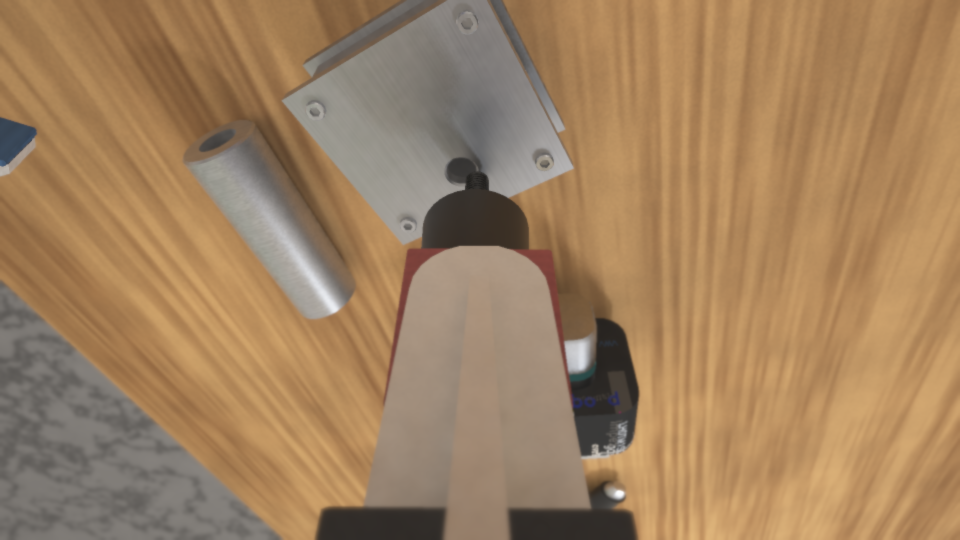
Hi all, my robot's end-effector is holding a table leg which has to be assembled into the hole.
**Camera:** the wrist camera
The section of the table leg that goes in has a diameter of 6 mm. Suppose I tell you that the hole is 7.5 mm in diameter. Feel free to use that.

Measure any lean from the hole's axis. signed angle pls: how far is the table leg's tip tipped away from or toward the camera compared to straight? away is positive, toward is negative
-1.7°
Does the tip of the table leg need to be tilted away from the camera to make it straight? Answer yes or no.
yes
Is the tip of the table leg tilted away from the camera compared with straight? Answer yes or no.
no
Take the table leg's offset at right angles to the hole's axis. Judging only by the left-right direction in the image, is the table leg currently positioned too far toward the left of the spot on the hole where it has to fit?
No
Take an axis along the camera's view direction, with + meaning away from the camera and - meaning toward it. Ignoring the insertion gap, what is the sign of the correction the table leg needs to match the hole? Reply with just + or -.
-
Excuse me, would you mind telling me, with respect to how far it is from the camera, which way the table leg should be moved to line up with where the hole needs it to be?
Nearer the camera
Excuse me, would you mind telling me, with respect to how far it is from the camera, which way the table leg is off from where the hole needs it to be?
Too far from the camera
